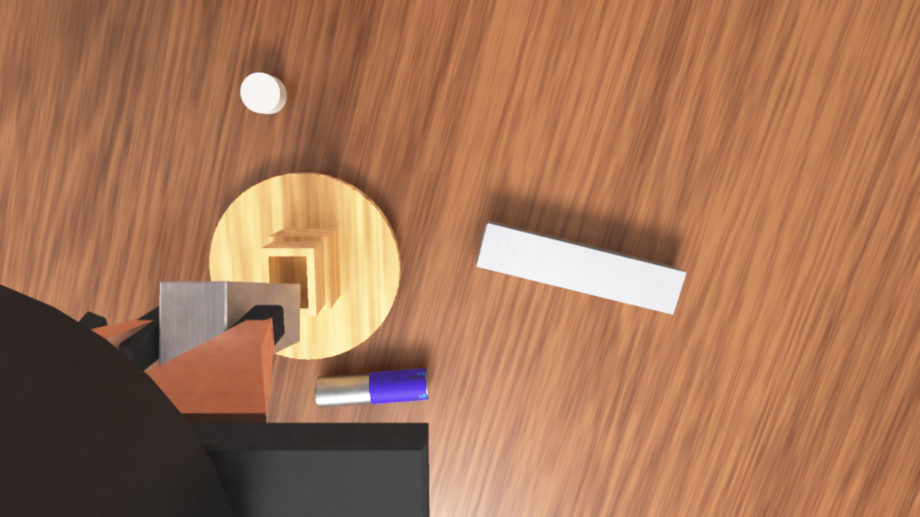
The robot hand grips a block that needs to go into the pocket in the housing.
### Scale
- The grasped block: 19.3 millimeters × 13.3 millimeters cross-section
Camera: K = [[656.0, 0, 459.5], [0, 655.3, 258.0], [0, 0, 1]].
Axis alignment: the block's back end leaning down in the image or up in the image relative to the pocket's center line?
up
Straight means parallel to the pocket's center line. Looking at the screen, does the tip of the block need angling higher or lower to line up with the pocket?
Higher
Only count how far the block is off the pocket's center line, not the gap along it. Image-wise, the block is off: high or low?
Low
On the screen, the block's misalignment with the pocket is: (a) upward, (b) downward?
(b) downward
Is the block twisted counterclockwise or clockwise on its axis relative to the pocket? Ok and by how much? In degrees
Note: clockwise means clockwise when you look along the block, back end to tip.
0 degrees
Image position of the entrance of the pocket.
(288, 282)
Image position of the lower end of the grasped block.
(280, 312)
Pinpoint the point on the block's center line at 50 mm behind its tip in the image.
(242, 319)
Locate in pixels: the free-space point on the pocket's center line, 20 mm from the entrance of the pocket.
(274, 294)
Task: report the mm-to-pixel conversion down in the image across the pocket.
2.6
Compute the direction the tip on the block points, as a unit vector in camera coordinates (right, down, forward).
[-0.08, 0.05, 1.00]
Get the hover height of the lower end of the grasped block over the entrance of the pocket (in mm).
26.8 mm
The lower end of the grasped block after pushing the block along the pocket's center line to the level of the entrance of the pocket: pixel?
(299, 294)
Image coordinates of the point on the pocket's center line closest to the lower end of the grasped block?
(268, 299)
